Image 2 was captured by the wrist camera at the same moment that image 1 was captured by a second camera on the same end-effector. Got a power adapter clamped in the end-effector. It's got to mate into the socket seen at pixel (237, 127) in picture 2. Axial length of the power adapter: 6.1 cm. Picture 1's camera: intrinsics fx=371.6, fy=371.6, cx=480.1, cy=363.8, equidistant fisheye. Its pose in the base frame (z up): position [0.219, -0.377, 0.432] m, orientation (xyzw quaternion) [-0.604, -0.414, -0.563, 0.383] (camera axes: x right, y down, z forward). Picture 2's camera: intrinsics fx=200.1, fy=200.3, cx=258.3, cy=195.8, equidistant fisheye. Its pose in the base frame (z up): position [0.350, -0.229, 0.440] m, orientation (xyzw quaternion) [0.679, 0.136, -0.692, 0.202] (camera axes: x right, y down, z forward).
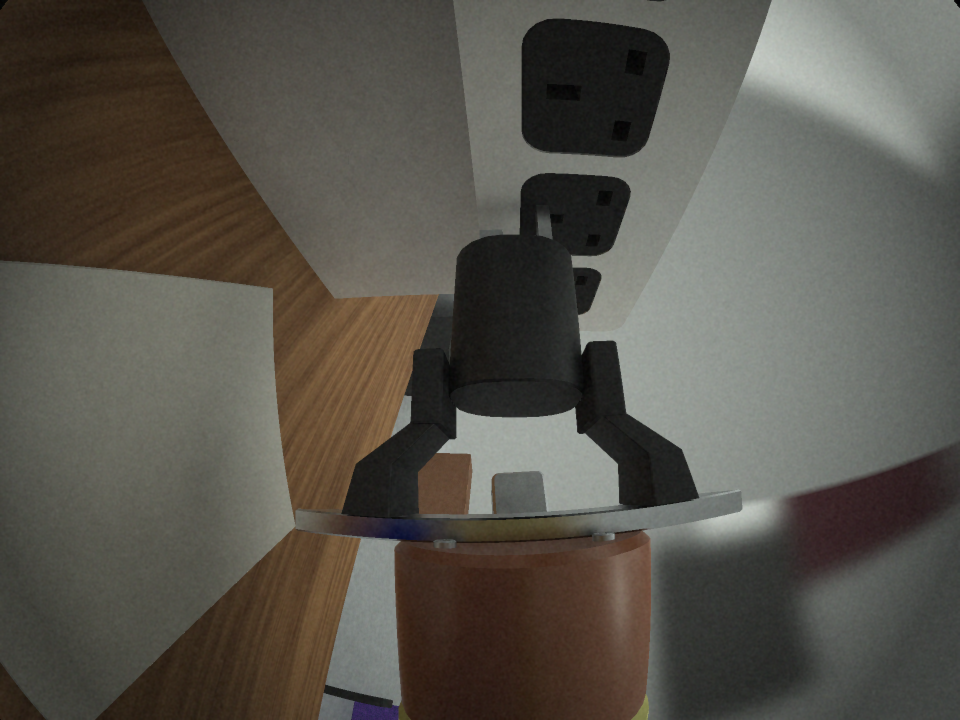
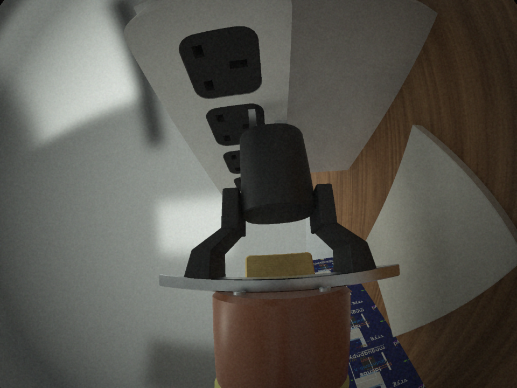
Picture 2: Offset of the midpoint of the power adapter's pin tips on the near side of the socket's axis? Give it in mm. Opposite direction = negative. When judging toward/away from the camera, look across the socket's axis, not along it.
+5.5

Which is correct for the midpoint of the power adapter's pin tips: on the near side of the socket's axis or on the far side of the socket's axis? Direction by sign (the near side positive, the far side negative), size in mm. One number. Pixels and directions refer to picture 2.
+5.5

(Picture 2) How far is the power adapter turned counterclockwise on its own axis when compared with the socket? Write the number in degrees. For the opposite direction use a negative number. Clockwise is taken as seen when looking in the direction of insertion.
0
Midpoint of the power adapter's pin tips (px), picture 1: (512,232)
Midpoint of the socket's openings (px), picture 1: (572,219)
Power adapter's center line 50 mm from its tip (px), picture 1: (515,366)
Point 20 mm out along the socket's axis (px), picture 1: (578,265)
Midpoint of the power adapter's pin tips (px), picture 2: (268,122)
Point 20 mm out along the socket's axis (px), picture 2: (238,152)
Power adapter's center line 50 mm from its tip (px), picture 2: (277,196)
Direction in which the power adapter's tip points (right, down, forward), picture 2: [-0.06, -0.94, 0.34]
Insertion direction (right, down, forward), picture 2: [-0.07, -0.94, 0.34]
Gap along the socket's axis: 2.4 mm
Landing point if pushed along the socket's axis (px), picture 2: (268,119)
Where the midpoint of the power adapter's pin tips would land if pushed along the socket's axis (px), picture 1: (512,227)

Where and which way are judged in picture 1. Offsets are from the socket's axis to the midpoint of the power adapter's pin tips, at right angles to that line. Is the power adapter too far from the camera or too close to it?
Too far from the camera, by 1.9 mm.
